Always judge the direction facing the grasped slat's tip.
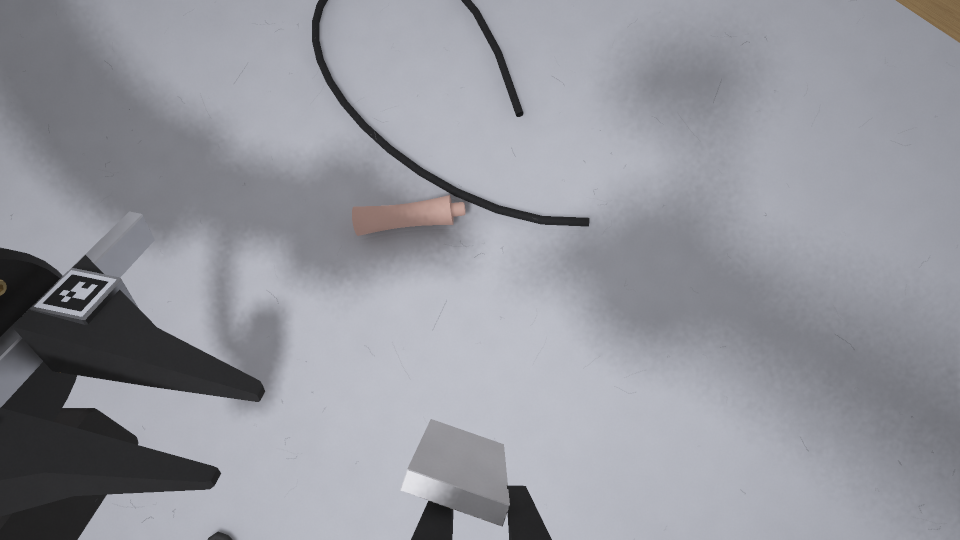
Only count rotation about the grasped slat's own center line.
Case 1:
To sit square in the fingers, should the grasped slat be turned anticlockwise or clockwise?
clockwise
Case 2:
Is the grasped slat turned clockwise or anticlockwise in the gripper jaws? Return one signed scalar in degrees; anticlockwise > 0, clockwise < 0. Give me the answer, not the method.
20
